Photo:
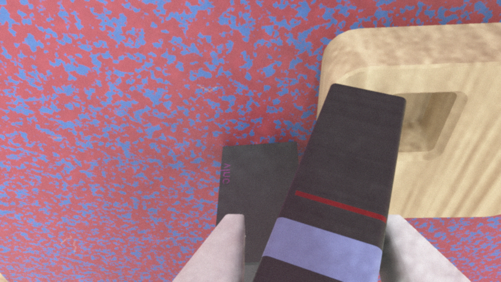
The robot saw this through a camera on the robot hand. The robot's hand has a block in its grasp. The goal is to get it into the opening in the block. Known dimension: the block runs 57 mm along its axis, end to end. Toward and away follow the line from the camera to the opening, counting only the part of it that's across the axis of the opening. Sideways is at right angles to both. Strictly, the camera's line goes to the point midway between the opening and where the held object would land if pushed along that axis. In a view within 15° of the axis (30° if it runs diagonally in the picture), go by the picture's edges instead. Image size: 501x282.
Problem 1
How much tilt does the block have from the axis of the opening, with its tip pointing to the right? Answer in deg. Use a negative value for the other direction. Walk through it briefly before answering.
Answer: Tip at (359, 126)
30 mm back along its center line: (331, 227)
If it were straight, that would be at (386, 242)
The difference has a component of 46.5 px to the left
At about 5.42 px/mm, that's 46.5 / 5.42 = 8.6 mm
Its back end leans asin(8.6 / 30) = 17° that way, so its tip points to the right
Answer: 17
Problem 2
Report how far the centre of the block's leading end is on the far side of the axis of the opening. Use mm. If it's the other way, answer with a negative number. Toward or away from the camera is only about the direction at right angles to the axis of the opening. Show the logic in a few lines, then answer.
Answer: Tip at (359, 126), opening at (414, 129)
Gap along the axis ≈ 12.0 mm
Pushed straight in, it lands at (351, 93)
Its miss has a component of 52.8 px nearer to the camera
Scale that way ≈ 2.54 px/mm
Offset = 52.8 / 2.54 = 20.8 mm
Answer: -20.8
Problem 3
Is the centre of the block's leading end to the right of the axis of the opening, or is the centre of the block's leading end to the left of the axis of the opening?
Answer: left
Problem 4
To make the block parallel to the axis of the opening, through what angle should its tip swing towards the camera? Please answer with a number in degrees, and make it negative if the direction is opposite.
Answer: 12
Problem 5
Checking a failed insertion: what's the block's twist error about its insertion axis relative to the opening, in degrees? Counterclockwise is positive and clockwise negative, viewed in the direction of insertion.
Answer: -2°
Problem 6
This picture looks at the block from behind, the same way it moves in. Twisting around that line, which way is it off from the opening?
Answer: Clockwise.
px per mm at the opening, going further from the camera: 2.3
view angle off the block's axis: 40°
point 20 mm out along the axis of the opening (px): (435, 188)
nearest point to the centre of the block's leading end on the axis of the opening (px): (426, 162)
